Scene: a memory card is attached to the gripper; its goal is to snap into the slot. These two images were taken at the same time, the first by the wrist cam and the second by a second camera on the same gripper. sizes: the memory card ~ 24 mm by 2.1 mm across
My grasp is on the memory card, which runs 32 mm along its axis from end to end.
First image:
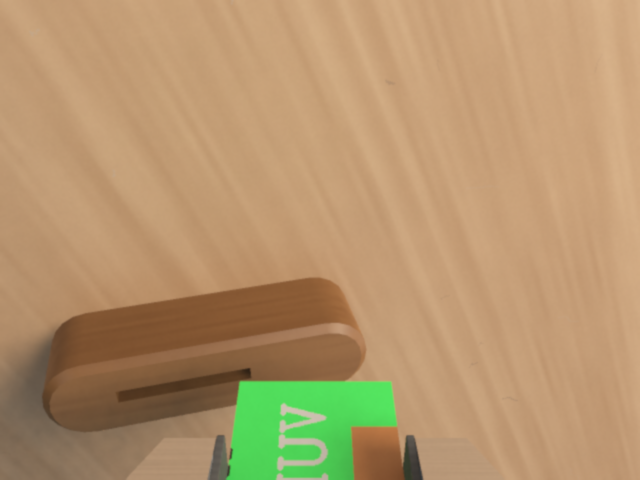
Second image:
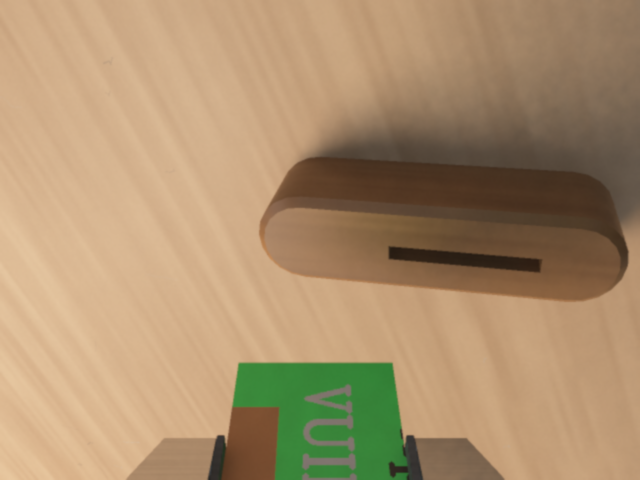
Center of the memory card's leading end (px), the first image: (315, 385)
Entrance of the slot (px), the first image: (185, 385)
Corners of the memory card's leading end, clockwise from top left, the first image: (240, 380), (391, 380), (390, 390), (240, 390)
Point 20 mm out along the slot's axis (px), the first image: (191, 469)
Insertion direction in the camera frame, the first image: [-0.22, -0.50, 0.84]
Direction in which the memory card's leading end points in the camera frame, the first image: [0.00, -0.52, 0.85]
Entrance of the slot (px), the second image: (463, 259)
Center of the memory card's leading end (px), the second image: (315, 366)
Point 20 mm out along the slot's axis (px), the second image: (457, 338)
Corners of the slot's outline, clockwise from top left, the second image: (388, 246), (542, 259), (540, 272), (388, 259)
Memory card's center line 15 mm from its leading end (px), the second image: (315, 441)
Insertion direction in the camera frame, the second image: [0.21, -0.52, 0.82]
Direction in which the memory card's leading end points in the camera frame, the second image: [0.00, -0.52, 0.85]
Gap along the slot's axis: 18 mm
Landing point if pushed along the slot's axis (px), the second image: (337, 299)
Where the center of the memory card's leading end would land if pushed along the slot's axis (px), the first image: (294, 319)
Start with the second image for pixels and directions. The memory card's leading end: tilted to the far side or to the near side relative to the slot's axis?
Far side
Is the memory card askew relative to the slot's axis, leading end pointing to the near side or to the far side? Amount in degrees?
2 degrees to the far side
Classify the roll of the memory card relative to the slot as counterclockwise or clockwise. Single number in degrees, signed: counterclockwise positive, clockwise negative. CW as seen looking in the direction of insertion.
-2
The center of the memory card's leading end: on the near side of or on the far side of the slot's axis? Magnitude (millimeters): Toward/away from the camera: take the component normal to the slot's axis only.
14 mm to the far side
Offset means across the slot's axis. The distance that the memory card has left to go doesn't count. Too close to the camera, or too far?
Too far.
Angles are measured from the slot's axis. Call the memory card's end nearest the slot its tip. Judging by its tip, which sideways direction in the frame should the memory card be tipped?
Right
